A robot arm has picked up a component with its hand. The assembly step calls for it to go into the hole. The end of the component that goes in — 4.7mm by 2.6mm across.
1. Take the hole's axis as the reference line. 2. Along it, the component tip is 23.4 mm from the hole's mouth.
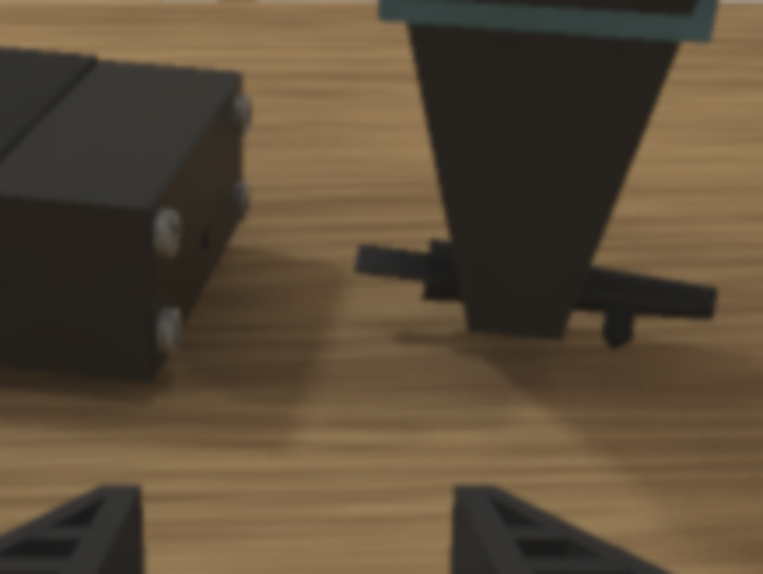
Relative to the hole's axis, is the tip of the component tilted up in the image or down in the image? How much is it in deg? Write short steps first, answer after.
Tip at (355, 260)
50 mm back along its center line: (680, 299)
If it were straight, that would be at (683, 294)
The difference has a component of 5.7 px down in the image
At about 6.73 px/mm, that's 5.7 / 6.73 = 0.8 mm
Its rear end leans asin(0.8 / 50) = 1° that way, so its tip points up in the image
=> 1° up
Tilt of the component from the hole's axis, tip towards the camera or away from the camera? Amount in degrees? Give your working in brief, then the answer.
If it were straight, the component would be seen about 84° from end-on
It's seen about 87° from end-on
Its rear end leans 87 - 84 = 3° away from the camera, so its tip points towards the camera
=> 3° towards
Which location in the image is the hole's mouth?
(205, 240)
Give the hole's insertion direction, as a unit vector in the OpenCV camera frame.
[-0.98, -0.13, 0.12]
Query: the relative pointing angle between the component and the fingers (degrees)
94
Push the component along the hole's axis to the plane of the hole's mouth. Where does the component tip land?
(208, 245)
